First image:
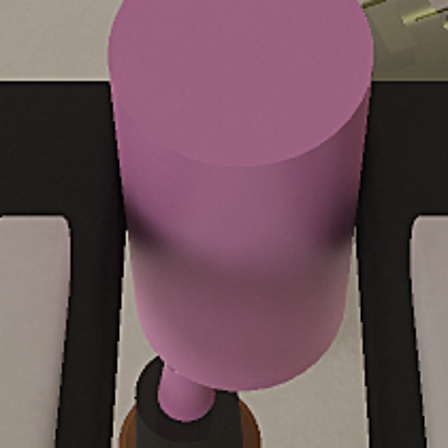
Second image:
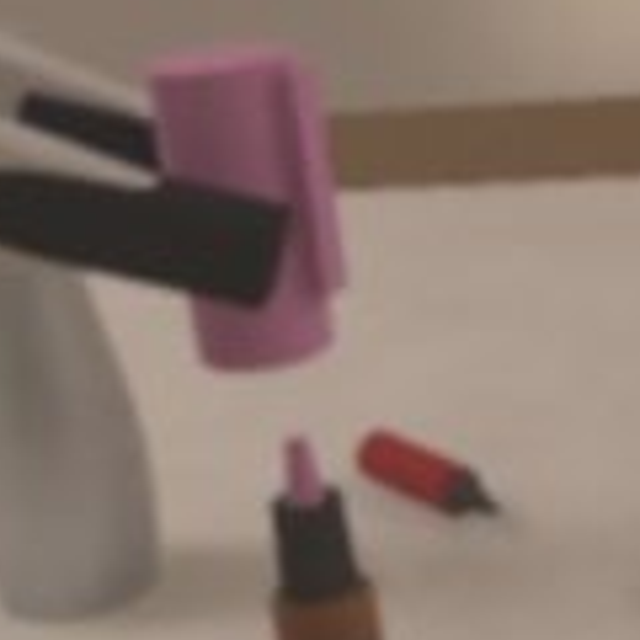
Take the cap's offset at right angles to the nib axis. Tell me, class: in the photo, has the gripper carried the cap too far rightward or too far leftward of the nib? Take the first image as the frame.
It has carried it too far rightward.
